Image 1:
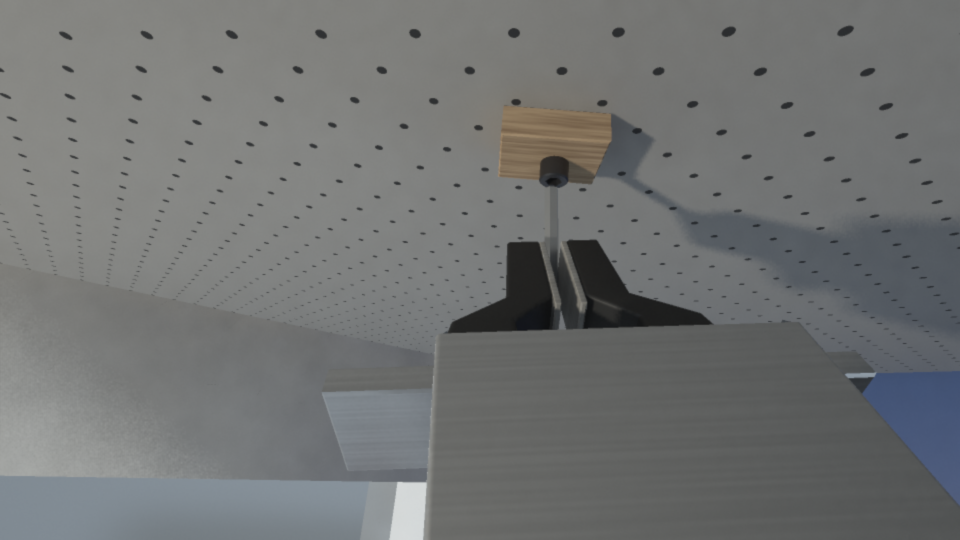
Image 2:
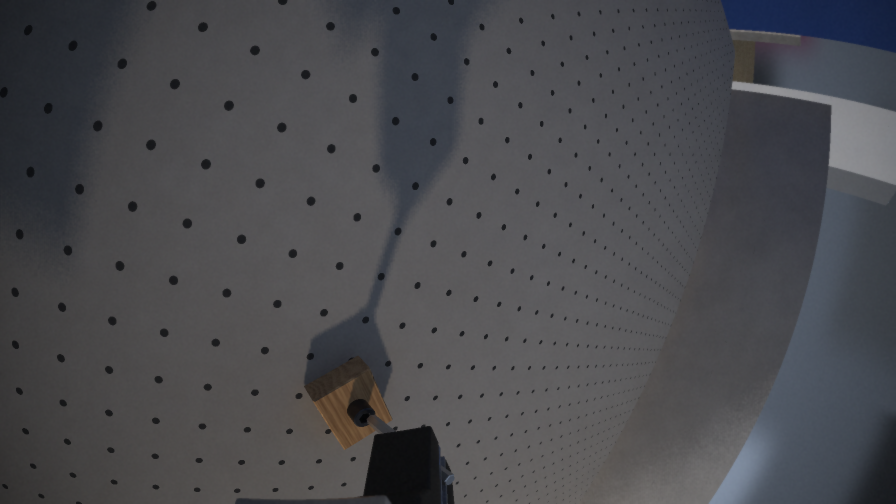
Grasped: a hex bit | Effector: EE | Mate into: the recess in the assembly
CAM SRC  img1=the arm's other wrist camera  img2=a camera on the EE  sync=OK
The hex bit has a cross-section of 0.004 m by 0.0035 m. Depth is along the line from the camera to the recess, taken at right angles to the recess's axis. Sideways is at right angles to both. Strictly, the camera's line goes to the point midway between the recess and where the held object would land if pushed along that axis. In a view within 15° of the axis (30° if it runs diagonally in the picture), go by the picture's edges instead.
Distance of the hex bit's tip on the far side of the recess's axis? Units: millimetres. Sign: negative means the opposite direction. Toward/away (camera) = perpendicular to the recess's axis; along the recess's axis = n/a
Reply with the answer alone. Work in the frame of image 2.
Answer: 1

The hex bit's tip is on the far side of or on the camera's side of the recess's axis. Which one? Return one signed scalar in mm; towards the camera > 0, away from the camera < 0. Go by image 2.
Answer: -1

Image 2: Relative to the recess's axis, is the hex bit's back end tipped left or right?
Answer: Right

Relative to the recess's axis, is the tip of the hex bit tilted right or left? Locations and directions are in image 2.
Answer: Left

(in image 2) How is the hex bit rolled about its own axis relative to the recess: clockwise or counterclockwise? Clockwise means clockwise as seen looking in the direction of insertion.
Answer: Clockwise

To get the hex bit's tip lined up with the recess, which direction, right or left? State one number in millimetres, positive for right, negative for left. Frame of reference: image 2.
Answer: -1

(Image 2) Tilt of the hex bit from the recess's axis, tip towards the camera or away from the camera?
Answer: Away

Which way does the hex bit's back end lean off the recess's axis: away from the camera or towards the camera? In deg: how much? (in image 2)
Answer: Towards, 3°
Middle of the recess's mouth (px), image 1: [553, 181]
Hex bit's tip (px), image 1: [551, 188]
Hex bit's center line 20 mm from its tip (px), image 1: [551, 256]
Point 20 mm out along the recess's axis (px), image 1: [550, 247]
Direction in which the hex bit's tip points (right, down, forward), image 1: [0.03, -0.98, 0.21]
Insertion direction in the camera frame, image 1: [0.09, -0.94, 0.33]
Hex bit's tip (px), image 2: [371, 418]
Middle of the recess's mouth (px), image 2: [365, 418]
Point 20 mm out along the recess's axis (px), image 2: [397, 456]
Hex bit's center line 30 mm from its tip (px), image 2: [431, 467]
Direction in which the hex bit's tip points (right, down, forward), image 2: [-0.70, -0.15, 0.70]
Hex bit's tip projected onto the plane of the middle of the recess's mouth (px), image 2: [369, 416]
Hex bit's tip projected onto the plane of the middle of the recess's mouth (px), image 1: [551, 184]
